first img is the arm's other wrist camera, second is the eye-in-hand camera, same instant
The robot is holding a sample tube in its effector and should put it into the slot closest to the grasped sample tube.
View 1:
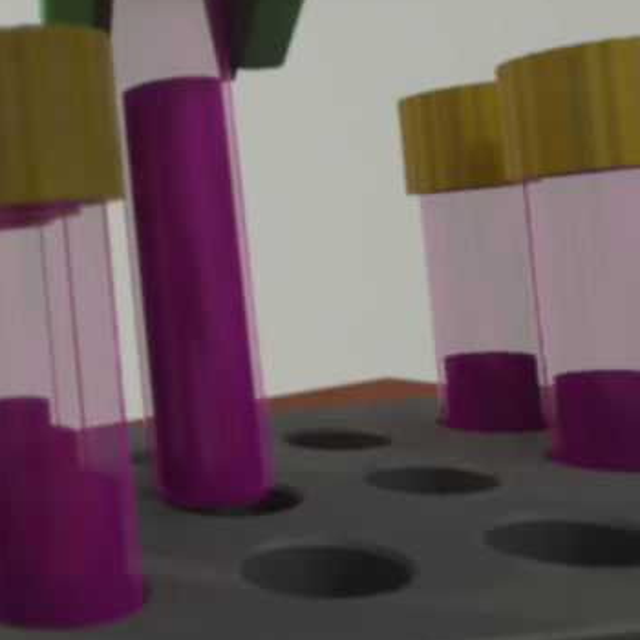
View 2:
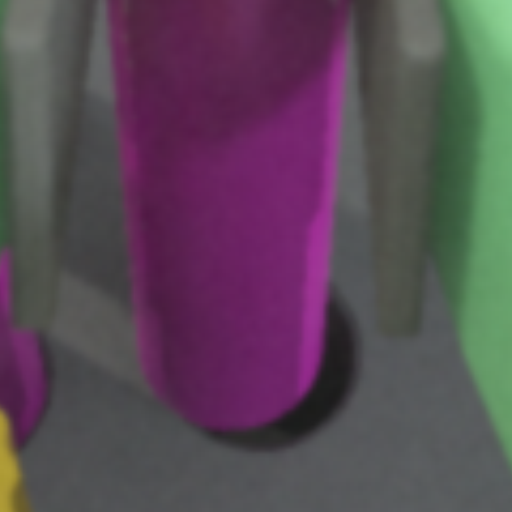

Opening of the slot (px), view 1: (233, 497)
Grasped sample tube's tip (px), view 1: (212, 494)
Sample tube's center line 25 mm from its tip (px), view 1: (188, 258)
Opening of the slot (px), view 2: (260, 350)
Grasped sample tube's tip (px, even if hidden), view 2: (229, 347)
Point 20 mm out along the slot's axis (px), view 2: (263, 232)
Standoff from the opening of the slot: 0.4 mm
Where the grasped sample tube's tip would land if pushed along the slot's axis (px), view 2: (229, 349)
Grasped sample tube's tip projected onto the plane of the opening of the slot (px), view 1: (212, 498)

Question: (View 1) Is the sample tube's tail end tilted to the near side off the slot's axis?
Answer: No

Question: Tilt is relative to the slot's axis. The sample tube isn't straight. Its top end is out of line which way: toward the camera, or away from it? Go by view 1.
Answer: away

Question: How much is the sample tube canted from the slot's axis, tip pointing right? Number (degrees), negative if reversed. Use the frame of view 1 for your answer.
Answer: 1

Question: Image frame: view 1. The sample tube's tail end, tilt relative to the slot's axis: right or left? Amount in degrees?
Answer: 1 deg left

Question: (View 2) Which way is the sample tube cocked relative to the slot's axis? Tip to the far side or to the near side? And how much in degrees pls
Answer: 3 deg to the near side

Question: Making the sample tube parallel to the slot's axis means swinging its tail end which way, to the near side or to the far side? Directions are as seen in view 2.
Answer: Near side
